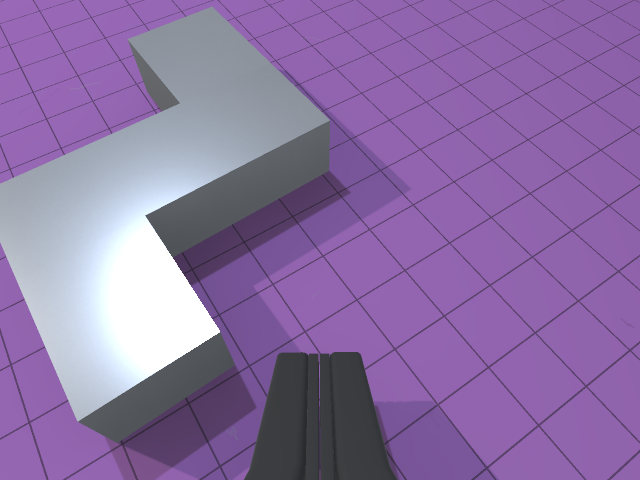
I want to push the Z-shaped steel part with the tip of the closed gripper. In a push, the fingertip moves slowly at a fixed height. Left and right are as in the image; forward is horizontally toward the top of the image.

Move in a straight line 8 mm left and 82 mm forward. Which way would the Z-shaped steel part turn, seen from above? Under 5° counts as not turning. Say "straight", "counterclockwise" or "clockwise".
counterclockwise

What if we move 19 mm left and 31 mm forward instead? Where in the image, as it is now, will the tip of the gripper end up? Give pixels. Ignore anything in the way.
[242, 258]

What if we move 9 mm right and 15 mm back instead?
[367, 460]

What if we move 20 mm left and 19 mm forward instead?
[231, 303]
